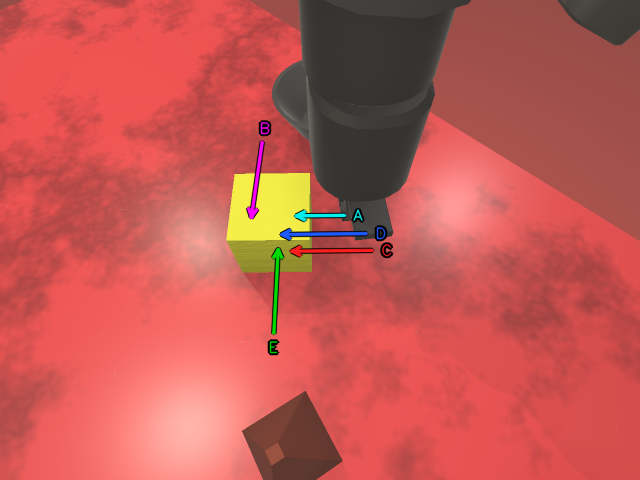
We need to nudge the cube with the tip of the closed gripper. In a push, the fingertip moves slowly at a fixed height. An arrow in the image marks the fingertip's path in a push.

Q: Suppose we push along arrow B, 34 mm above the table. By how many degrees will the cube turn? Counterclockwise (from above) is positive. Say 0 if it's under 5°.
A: 34
